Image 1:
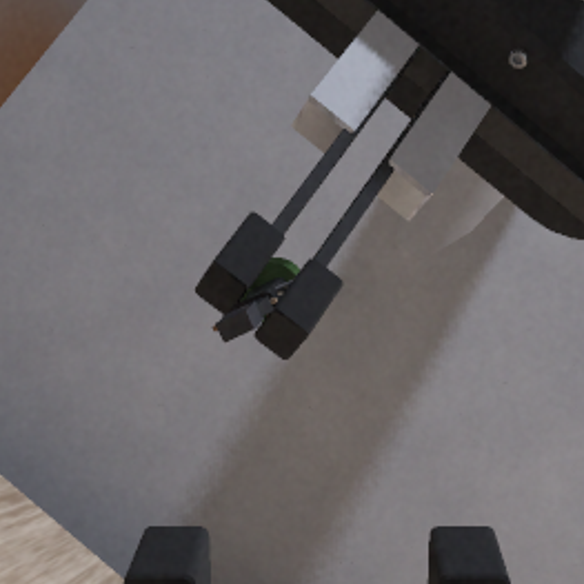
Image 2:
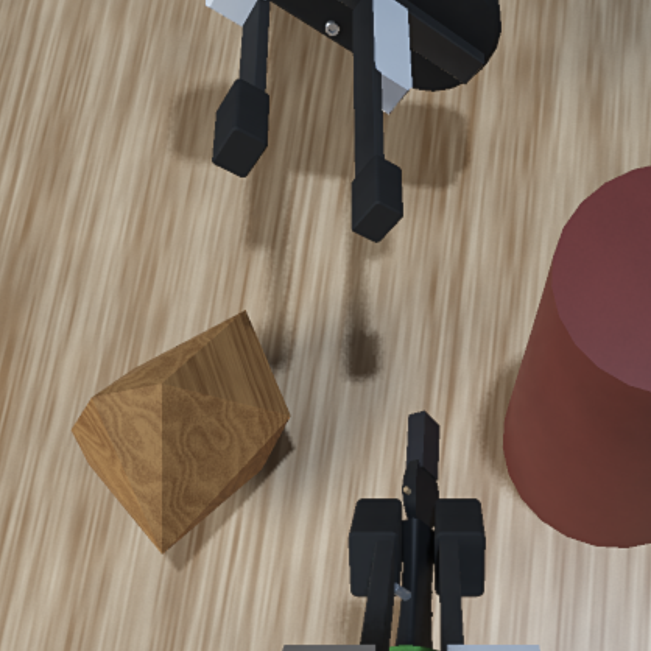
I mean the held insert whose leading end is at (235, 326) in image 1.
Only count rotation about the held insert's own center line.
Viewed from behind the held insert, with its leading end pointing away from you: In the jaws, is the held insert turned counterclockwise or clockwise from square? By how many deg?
28° counterclockwise
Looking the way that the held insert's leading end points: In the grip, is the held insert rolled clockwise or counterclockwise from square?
Counterclockwise
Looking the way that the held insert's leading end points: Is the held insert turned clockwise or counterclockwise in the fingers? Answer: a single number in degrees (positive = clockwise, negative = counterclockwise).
-28
